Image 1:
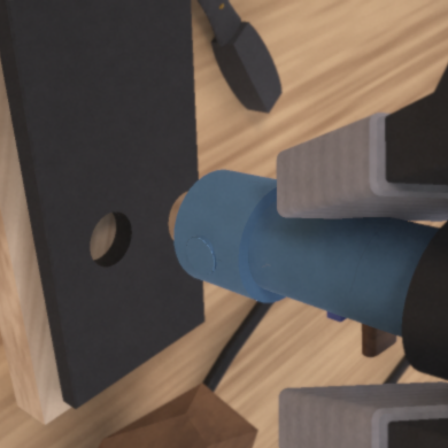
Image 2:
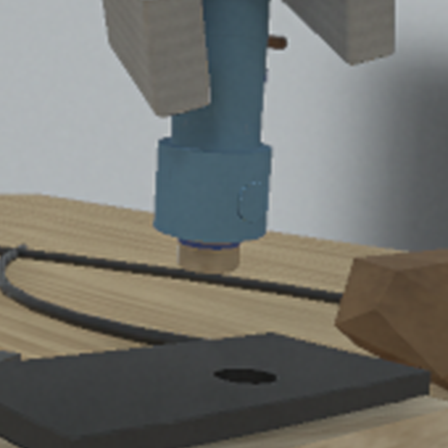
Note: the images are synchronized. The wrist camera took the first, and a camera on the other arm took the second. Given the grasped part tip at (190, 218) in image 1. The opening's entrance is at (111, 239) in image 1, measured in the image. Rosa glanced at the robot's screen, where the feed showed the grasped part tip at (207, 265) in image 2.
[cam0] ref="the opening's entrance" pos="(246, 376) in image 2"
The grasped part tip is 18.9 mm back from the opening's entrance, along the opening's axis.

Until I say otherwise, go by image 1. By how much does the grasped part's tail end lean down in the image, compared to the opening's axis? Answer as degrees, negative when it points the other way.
-1

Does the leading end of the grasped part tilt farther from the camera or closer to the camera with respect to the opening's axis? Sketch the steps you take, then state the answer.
If it were straight, the grasped part would be seen about 53° from end-on
It's seen about 45° from end-on
Its tail end leans 53 - 45 = 8° closer to the camera, so its leading end points farther from the camera
So: farther

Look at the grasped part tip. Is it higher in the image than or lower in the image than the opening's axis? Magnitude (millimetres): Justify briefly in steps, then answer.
Leading end at (190, 218), opening at (111, 239)
Gap along the axis ≈ 18.9 mm
Pushed straight in, it lands at (113, 193)
Its miss has a component of 44.1 px up in the image
Scale that way ≈ 5.33 px/mm
Offset = 44.1 / 5.33 = 8.3 mm
So: 8.3 mm higher

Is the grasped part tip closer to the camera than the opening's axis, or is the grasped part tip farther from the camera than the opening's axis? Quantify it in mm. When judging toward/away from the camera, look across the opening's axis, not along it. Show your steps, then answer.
Image 1: leading end at (190, 218), opening at (111, 239)
Image 2: leading end at (207, 265), opening at (246, 376)
Let g be the gap along the axis, d the offset away from image 1's camera, and s the offset downward in image 1
s ≈ -8.3 mm
In image 1 it looks 11.0 mm out along the axis: 0.73 g + 0.68 d + 0.03 s = 11.0
In image 2 it looks 17.2 mm out along the axis: 0.97 g + 0.23 d + 0.04 s = 17.2
Solving: g = 19.0 mm, d = -3.8 mm
So: 3.8 mm closer
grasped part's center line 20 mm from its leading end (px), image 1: (282, 244)
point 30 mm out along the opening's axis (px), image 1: (237, 288)
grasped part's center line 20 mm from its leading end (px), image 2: (215, 142)
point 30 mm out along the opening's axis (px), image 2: (259, 198)
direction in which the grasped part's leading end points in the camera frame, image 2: [-0.07, 0.98, 0.18]
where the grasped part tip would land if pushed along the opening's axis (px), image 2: (199, 379)

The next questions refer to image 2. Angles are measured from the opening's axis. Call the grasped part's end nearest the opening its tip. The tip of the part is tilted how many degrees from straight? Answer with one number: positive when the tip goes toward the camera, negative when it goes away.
-8°

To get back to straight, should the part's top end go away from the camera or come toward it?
Away
